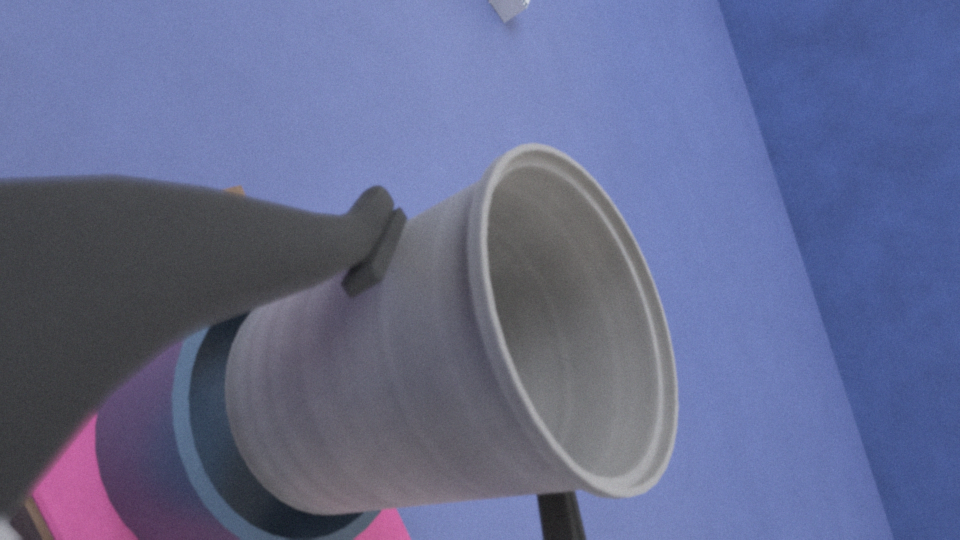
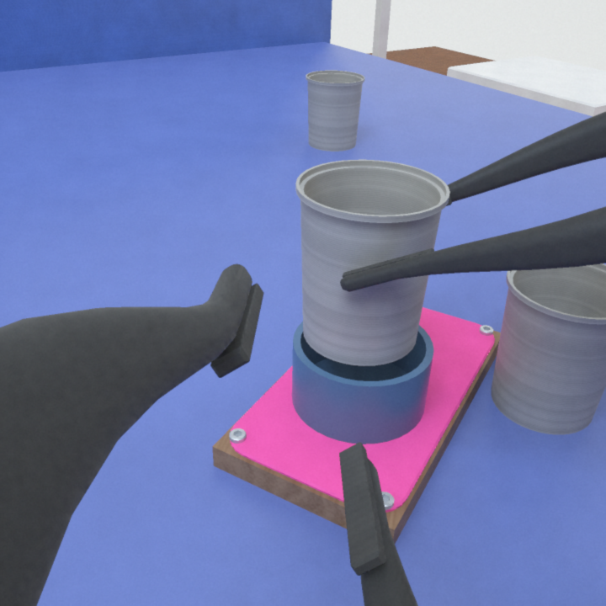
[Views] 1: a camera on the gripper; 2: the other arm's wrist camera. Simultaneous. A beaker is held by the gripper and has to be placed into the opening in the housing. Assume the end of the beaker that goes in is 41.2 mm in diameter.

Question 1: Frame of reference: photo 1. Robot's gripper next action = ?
It's lined up and straight, so push it straight in.
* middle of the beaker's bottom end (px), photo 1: (326, 395)
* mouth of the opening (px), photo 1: (306, 405)
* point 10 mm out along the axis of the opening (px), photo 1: (342, 393)
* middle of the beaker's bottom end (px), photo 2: (359, 331)
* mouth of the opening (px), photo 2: (363, 342)
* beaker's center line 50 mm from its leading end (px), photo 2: (370, 204)
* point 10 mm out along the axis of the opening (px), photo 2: (365, 319)
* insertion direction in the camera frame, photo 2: [-0.02, 0.85, 0.52]
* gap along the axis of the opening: 4.2 mm
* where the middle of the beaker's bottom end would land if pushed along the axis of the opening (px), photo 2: (358, 341)
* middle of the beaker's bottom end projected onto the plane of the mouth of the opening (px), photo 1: (312, 399)
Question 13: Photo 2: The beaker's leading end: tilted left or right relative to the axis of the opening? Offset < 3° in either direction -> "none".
none
